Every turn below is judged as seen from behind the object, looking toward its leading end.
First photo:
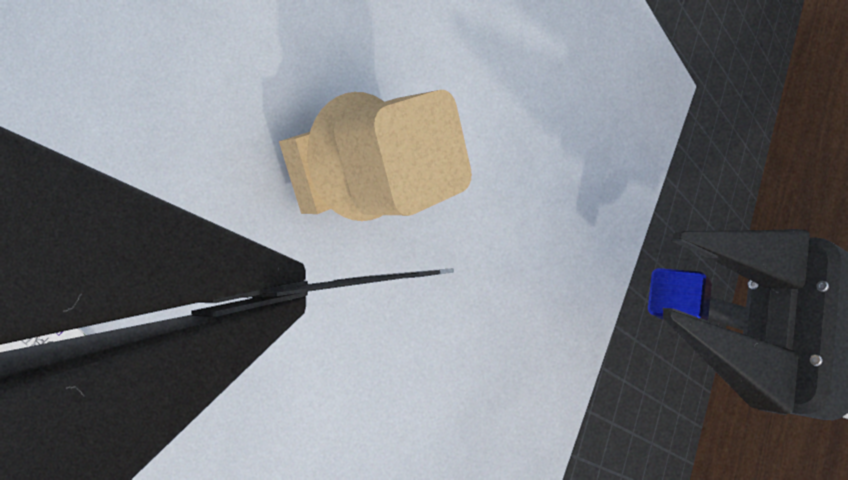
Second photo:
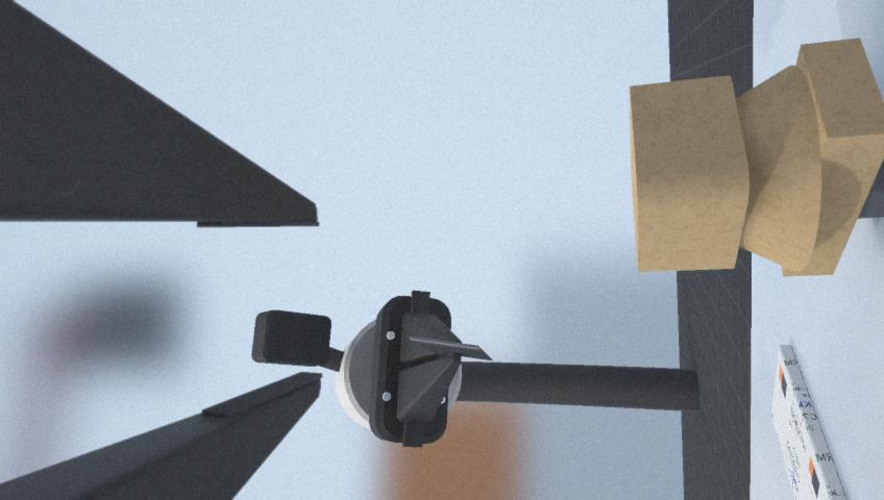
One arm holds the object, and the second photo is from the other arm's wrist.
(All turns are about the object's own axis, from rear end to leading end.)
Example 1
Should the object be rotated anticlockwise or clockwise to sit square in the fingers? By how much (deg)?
6 degrees clockwise
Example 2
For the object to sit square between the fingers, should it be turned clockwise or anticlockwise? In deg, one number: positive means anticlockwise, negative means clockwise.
-6
